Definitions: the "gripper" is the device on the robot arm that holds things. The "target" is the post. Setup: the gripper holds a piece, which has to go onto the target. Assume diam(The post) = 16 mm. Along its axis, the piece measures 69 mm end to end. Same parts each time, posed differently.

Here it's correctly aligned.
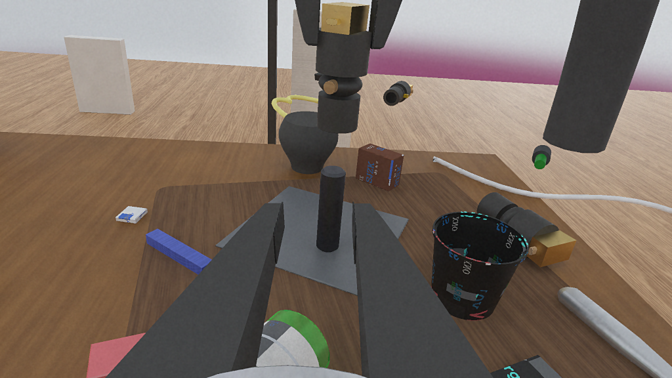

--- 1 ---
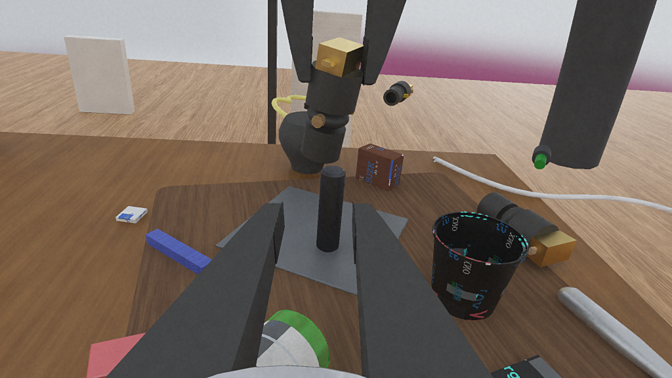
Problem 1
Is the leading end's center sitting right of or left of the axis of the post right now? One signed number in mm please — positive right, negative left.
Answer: -9.2
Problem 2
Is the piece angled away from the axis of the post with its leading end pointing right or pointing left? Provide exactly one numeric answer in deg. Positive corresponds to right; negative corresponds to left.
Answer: -7
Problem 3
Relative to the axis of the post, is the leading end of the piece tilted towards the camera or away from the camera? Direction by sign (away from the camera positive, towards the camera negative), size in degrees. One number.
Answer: 4

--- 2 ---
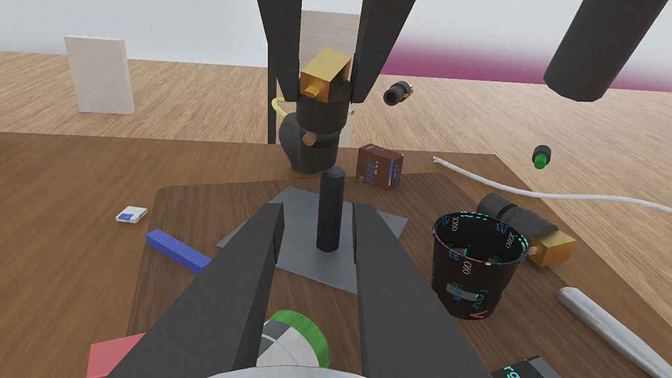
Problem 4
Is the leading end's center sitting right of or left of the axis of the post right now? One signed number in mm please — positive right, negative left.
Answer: -11.1
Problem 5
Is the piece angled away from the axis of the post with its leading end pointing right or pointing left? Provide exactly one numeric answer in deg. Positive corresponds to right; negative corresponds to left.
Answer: -2
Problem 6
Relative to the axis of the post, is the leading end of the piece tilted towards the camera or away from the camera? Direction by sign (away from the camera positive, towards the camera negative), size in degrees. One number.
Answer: 21

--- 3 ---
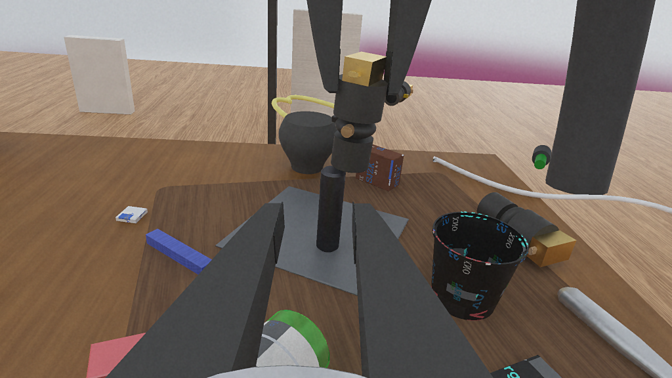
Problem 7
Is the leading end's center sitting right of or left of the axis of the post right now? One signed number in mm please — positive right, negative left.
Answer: 10.0
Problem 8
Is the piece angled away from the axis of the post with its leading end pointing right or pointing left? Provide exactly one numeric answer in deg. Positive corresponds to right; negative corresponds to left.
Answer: -3
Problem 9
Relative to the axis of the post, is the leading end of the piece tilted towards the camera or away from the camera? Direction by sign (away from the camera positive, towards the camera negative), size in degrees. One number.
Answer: -1

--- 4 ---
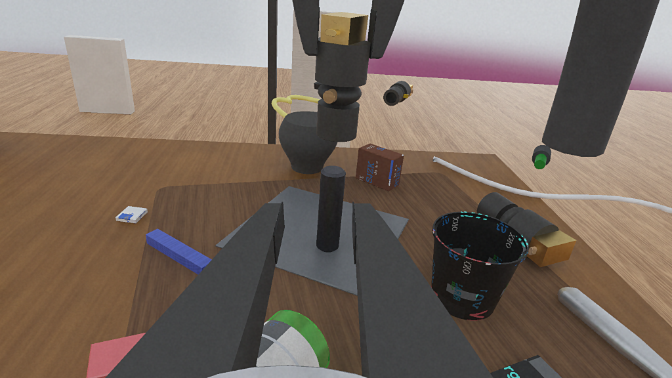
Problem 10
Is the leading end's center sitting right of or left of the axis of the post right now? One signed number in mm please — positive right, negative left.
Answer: 0.0
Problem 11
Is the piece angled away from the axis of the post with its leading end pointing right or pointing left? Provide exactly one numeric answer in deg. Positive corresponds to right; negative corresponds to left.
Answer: 0
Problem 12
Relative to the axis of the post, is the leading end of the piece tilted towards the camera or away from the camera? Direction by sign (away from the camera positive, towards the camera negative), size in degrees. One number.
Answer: 0

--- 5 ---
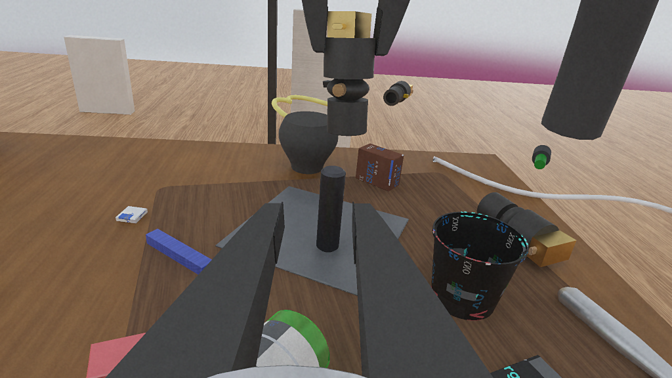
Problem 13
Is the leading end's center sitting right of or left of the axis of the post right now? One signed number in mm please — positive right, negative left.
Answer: 6.3
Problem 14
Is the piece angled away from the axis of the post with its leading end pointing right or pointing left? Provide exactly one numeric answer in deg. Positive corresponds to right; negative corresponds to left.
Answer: 3
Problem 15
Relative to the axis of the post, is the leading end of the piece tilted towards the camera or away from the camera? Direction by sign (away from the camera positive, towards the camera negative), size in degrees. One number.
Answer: -7

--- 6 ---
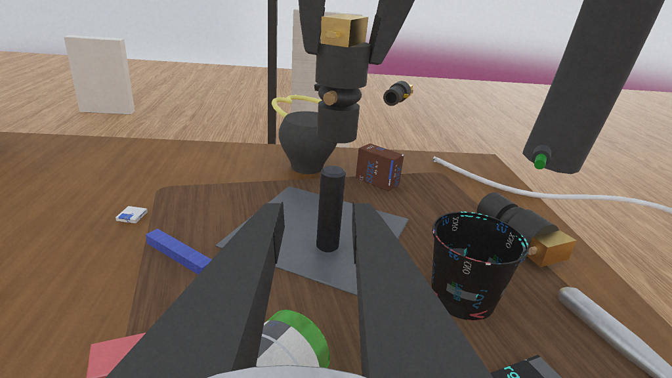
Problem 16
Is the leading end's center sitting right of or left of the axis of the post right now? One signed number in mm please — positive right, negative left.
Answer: 0.2
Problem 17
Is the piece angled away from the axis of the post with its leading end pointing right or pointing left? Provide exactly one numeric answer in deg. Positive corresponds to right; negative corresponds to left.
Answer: 0
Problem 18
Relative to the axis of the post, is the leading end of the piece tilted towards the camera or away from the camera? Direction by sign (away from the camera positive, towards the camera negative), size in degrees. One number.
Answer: 0

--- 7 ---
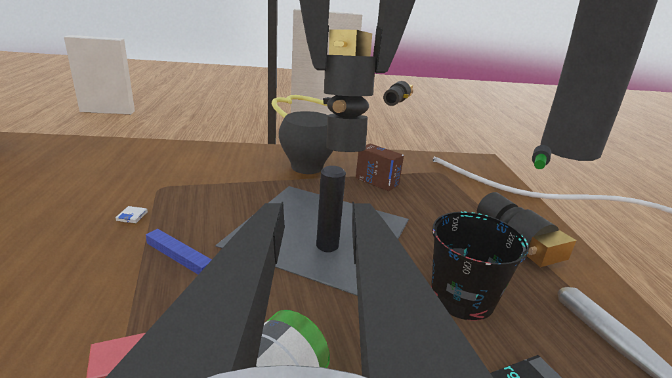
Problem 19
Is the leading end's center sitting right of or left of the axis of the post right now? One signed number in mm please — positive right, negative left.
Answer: 6.7
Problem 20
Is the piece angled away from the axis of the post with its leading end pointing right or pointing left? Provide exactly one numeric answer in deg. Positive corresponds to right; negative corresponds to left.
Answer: 2
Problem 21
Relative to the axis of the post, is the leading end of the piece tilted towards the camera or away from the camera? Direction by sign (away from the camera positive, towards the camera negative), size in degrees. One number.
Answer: -10
